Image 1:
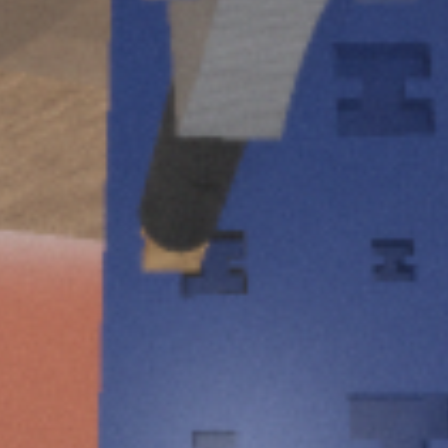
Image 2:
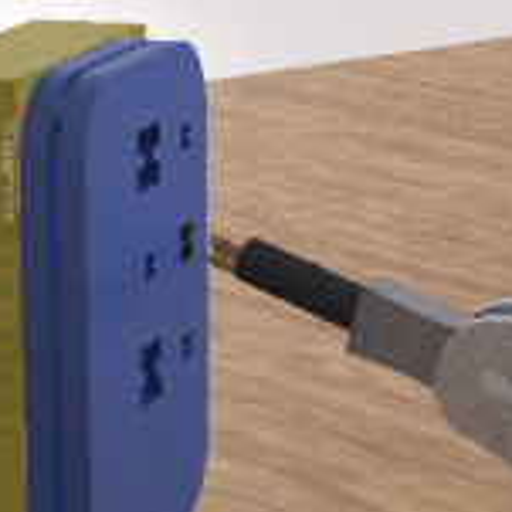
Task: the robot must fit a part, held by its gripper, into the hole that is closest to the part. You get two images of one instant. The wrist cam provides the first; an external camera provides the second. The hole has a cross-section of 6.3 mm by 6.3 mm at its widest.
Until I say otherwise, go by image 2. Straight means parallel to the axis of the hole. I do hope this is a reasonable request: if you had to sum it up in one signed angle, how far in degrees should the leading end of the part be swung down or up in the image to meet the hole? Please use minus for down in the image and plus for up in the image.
-19°
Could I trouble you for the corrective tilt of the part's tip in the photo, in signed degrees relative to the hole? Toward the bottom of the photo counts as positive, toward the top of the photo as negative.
+19°
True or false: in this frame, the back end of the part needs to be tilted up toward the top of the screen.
True
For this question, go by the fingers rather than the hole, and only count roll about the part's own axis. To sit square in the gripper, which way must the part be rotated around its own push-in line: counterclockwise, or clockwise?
It must be rotated clockwise, by 7 degrees.
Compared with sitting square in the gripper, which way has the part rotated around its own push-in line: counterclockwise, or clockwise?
It has rotated counterclockwise, by 7 degrees.
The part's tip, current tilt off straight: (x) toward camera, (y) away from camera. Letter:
y
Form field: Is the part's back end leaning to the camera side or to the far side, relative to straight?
The back end leans 7° to the camera side.
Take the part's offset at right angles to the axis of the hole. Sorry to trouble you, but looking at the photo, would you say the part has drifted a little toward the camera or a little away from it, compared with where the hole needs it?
away
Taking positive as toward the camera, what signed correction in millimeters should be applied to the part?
+4.6 mm
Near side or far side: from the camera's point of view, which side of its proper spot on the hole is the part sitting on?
Far side
